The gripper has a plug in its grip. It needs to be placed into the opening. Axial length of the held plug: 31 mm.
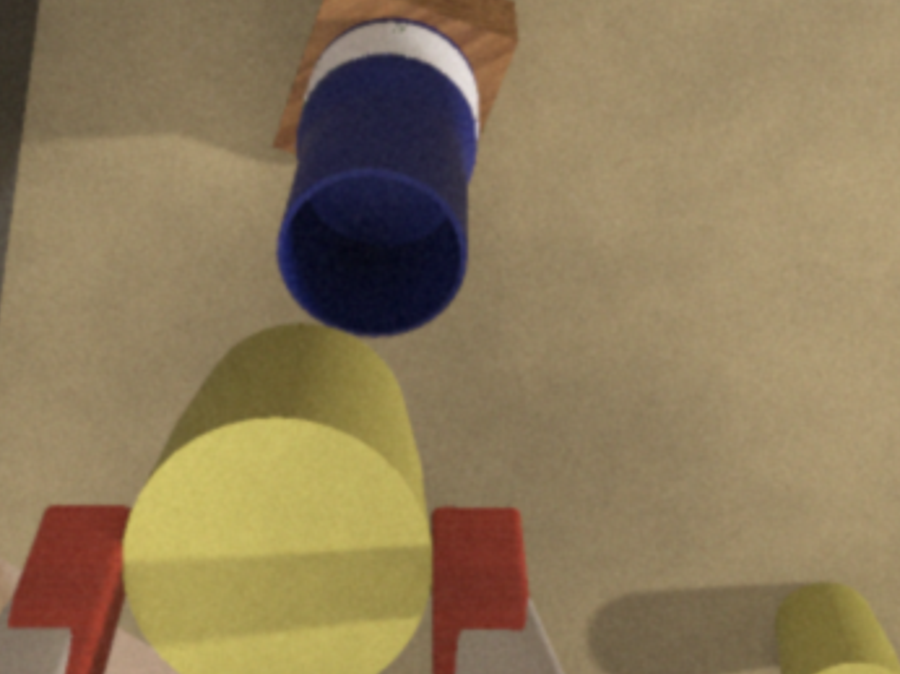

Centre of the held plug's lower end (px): (301,423)
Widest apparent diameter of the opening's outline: 178 px
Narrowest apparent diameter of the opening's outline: 156 px
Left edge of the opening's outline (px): (283,242)
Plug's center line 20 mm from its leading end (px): (287,507)
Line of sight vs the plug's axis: 28.3°
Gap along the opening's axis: 62.4 mm
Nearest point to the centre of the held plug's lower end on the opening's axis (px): (339,497)
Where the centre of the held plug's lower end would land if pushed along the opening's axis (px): (344,197)
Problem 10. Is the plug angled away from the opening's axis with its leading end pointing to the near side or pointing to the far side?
Far side
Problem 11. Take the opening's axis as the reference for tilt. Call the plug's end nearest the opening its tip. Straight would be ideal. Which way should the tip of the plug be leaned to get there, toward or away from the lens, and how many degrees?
Toward the lens, 10.4°
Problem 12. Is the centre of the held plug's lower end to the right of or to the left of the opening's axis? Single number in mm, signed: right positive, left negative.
-6.7
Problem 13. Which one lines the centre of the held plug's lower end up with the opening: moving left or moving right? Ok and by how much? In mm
Right, 6.7 mm
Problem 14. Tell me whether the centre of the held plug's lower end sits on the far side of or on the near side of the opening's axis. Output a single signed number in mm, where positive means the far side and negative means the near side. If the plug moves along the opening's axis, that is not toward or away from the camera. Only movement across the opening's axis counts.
-11.1
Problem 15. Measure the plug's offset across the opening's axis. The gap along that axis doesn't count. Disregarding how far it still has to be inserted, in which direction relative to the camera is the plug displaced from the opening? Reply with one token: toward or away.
toward
